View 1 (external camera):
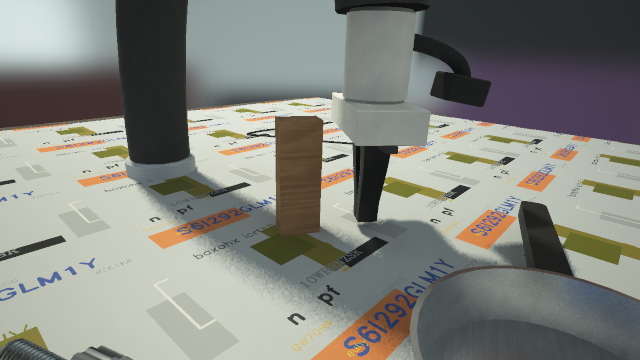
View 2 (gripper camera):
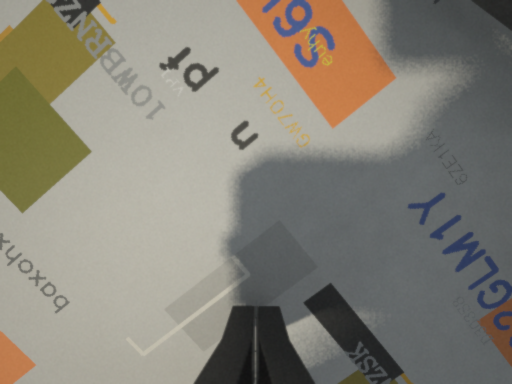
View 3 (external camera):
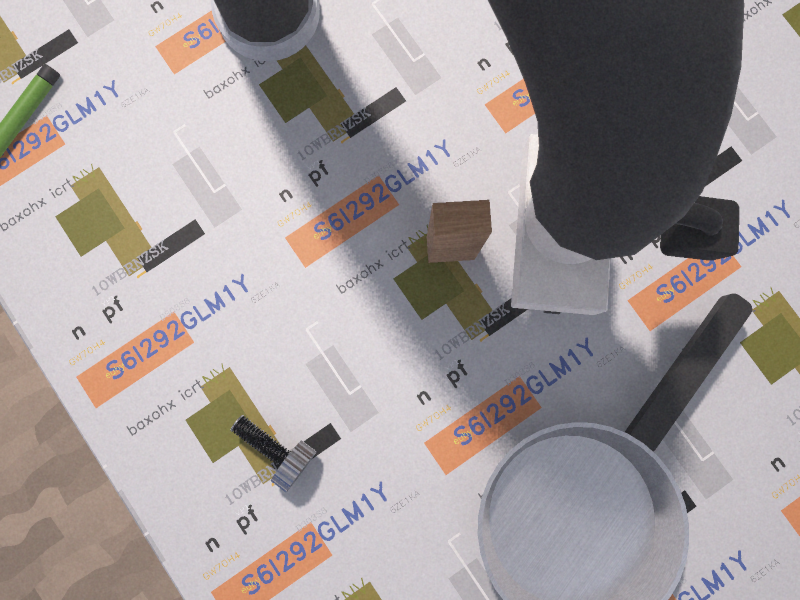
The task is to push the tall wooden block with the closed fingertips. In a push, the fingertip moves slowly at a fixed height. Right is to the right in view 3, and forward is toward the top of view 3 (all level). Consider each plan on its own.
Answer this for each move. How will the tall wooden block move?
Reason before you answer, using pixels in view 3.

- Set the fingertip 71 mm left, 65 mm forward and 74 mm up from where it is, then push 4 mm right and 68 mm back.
Center of mass: (455, 234)
Path: (452, 145) to (459, 238)
The push is 84 mm up, and the edge of the base is 11 mm past the center of mass.
Tipping takes table friction over about 0.1, and most tables have more.
Answer: It starts to tip over.

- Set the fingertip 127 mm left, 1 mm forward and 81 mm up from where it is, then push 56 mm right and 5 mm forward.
Center of mass: (455, 234)
Path: (374, 231) to (454, 223)
The push is 92 mm up, and the edge of the base is 19 mm past the center of mass.
Tipping takes table friction over about 0.2, and most tables have more.
Answer: It starts to tip over.
